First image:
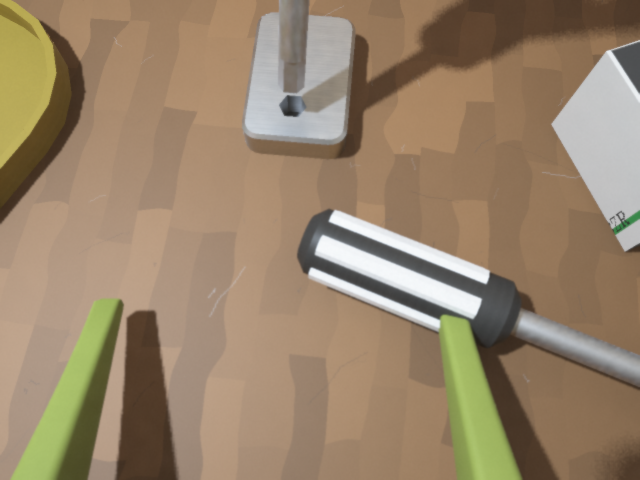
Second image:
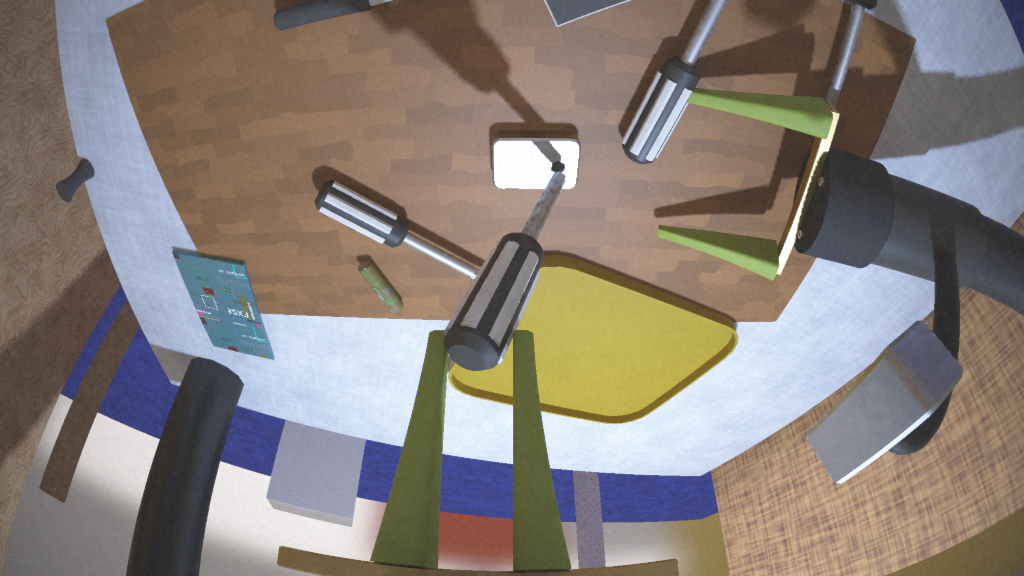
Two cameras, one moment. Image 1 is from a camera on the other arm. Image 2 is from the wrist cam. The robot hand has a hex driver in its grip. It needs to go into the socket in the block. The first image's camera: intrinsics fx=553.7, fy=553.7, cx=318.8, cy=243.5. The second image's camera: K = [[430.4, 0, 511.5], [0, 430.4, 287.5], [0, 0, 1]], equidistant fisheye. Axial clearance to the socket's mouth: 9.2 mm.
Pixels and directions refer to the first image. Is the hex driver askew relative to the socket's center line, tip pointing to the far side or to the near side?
Near side
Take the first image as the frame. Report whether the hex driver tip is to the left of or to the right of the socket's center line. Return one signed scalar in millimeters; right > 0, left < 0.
0.0
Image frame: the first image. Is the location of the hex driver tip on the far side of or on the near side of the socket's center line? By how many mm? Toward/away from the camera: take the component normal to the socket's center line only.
0.0 mm
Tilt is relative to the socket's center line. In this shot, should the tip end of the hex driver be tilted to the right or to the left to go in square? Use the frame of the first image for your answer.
It should be tilted to the right.
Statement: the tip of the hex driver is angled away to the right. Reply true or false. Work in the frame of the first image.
false
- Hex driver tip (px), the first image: (291, 87)
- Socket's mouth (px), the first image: (292, 106)
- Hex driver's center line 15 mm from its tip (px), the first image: (292, 37)
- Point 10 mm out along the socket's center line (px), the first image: (291, 85)
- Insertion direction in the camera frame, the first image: [0.00, 0.32, 0.95]
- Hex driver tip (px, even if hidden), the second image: (559, 177)
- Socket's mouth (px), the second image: (558, 167)
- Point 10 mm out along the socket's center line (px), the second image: (559, 177)
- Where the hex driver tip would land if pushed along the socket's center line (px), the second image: (558, 167)
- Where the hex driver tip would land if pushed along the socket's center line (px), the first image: (292, 106)
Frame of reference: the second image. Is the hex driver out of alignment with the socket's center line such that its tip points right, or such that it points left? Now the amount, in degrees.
18° right
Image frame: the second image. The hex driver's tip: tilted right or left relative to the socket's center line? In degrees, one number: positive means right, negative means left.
18
